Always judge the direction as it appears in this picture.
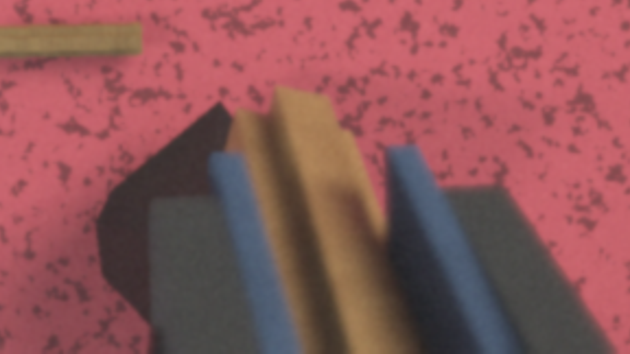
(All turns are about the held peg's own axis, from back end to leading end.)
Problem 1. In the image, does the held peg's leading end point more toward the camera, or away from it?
Away
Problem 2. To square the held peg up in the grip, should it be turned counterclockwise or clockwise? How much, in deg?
Counterclockwise, 15 deg
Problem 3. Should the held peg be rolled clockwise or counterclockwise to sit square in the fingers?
Counterclockwise
